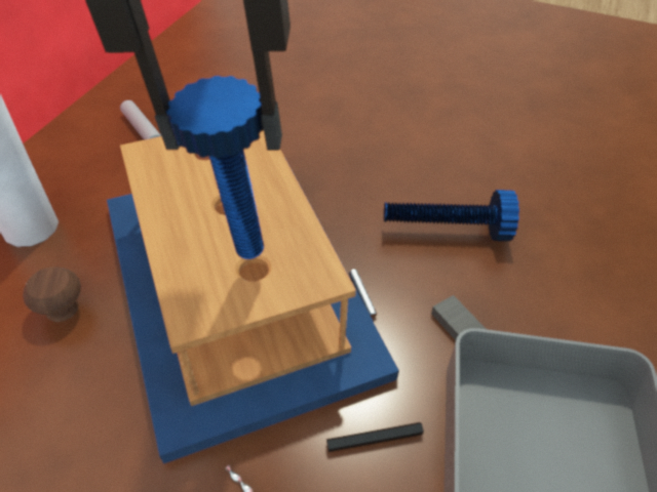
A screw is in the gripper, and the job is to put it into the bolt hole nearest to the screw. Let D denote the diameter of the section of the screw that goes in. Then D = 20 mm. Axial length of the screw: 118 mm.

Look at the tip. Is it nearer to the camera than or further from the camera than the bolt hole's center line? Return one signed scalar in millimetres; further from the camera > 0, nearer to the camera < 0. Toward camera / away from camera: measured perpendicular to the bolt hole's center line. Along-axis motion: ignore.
-2
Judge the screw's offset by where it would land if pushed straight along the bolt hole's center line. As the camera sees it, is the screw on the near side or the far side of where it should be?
the near side
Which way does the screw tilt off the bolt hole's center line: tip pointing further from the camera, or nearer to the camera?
further
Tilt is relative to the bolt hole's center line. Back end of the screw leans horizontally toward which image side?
Left
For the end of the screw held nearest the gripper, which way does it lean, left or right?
left
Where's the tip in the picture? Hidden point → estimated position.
[250, 248]
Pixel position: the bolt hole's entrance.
[253, 267]
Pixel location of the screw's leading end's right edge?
[263, 246]
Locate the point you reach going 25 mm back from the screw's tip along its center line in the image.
[243, 224]
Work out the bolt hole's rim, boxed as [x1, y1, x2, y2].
[238, 256, 268, 279]
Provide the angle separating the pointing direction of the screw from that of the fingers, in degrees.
0 degrees
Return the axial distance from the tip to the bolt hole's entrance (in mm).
23 mm
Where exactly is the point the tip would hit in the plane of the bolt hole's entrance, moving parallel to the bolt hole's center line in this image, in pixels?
[252, 270]
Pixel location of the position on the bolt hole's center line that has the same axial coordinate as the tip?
[250, 245]
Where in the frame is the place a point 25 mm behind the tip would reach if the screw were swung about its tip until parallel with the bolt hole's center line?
[246, 222]
